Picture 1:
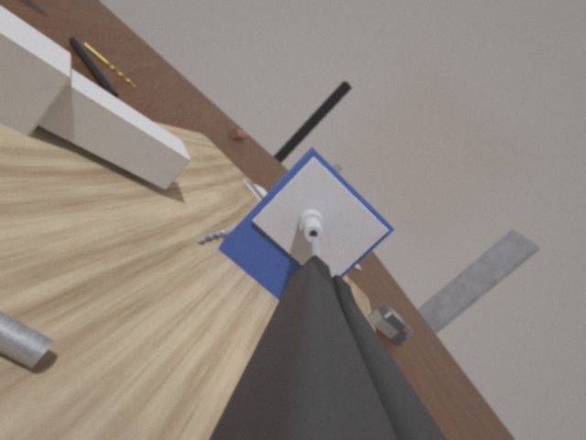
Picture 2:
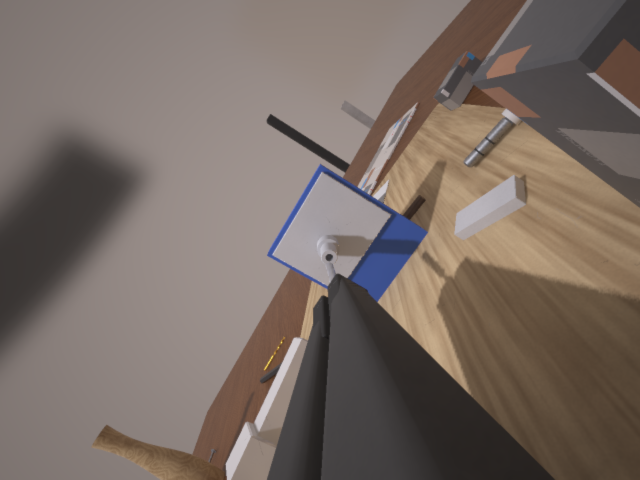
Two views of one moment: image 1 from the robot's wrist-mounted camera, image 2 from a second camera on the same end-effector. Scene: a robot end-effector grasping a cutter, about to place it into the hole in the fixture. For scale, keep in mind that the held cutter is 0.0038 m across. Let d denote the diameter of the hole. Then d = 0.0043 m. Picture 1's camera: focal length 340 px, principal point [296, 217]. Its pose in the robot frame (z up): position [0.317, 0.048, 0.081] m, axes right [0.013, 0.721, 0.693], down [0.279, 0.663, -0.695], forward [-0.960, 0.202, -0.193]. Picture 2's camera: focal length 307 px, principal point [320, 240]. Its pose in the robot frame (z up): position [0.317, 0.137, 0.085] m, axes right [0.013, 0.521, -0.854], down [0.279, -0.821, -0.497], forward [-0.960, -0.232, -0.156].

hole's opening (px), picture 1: [313, 234]
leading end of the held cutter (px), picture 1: [315, 241]
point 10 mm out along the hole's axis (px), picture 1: [314, 241]
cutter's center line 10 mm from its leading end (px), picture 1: [315, 251]
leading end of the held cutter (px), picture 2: [329, 265]
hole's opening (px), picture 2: [329, 257]
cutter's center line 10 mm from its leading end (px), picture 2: [331, 273]
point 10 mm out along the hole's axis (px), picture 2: [330, 264]
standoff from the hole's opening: 12 mm
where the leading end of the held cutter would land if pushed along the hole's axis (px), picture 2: [328, 257]
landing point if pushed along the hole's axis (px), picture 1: [313, 233]
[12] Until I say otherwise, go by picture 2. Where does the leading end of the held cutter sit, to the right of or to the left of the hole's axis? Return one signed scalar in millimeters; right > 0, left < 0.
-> -1
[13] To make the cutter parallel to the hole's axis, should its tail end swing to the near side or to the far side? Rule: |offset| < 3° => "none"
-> none
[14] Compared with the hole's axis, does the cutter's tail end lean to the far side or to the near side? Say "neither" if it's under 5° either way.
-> neither
